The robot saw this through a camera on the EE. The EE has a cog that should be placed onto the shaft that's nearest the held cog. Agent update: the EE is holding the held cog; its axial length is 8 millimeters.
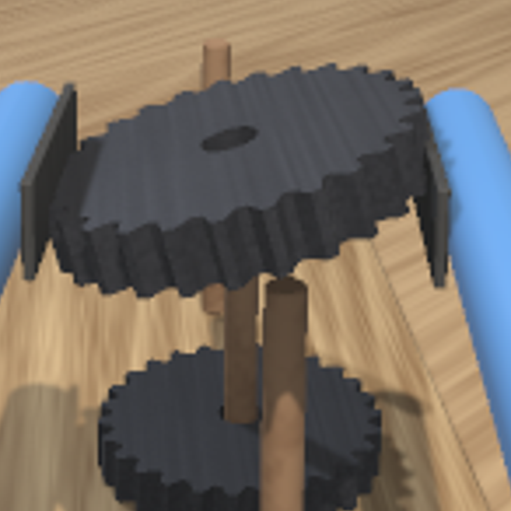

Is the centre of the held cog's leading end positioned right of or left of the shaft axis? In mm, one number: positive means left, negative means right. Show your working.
Bottom at [245, 199], shaft at [285, 285]
Gap along the axis ≈ 11.8 mm
Pushed straight on, it lands at [244, 291]
Its miss has a component of 41.4 px left
Scale that way ≈ 8.24 px/mm
Offset = 41.4 / 8.24 = 5.0 mm
So: 5.0
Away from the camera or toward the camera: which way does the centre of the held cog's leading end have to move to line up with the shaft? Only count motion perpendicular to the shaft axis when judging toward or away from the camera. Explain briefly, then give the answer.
Bottom at [245, 199], shaft at [285, 285]
Gap along the axis ≈ 11.8 mm
Pushed straight on, it lands at [244, 291]
Its miss has a component of 7.2 px toward the camera
Scale that way ≈ 3.72 px/mm
Offset = 7.2 / 3.72 = 1.9 mm
So: Away
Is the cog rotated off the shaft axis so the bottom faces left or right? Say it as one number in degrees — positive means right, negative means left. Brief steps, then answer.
Bottom at [245, 199]
10 mm back along its center line: [224, 122]
If it were straight, that would be at [246, 119]
The difference has a component of 21.9 px left
At about 8.52 px/mm, that's 21.9 / 8.52 = 2.6 mm
Its top leans asin(2.6 / 10) = 15° that way, so its bottom points right
So: 15
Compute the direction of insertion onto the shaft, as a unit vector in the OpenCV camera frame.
[-0.01, 0.98, 0.22]
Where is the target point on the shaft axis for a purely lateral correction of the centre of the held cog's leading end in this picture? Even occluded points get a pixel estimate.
[287, 193]
